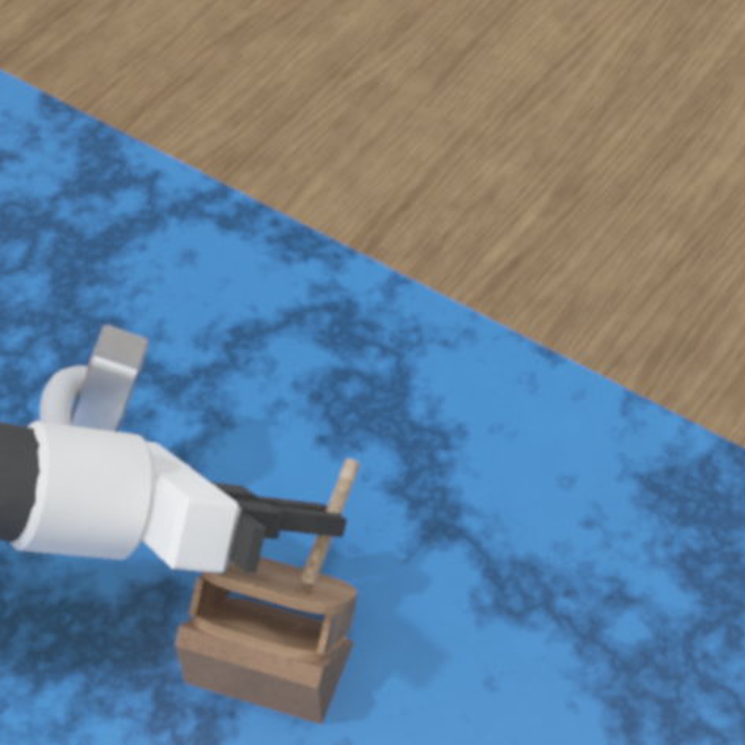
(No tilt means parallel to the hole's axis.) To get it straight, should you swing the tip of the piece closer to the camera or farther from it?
farther
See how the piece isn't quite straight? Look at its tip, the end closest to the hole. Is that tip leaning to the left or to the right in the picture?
Left
